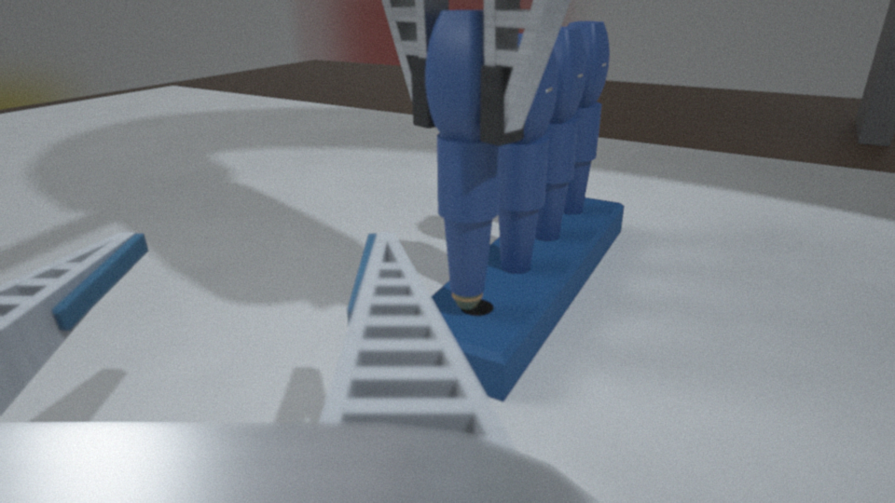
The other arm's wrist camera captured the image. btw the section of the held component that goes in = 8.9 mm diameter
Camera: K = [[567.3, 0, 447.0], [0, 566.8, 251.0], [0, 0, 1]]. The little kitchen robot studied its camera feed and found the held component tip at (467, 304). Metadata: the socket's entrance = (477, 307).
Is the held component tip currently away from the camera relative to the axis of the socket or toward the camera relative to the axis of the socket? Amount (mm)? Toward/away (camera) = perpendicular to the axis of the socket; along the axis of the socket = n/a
toward, 3.1 mm

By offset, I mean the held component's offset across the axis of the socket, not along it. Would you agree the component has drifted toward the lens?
Yes

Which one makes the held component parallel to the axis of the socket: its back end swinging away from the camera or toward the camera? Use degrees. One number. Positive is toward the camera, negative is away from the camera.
1.3

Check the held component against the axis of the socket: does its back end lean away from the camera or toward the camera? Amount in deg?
away, 1.3 degrees

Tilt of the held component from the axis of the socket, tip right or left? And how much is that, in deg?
left, 0.5 degrees

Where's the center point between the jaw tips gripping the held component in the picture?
(465, 132)

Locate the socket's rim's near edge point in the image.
(477, 316)

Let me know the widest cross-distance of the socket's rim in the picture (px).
34 px

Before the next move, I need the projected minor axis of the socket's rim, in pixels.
17 px

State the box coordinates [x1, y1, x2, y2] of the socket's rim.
[460, 298, 493, 316]

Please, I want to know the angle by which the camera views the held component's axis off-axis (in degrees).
60.5 degrees

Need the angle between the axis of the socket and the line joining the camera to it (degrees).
59.0 degrees

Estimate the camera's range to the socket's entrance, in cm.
17.1 cm

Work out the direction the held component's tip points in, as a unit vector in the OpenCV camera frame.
[0.00, 0.91, 0.41]

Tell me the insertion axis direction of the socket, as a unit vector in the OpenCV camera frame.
[0.01, 0.90, 0.43]

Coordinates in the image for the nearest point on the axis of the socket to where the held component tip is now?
(477, 299)

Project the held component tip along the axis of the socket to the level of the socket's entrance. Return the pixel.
(467, 312)

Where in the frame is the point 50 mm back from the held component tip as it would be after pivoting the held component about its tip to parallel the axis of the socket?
(467, 136)

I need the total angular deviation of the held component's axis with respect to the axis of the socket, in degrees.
1.4 degrees
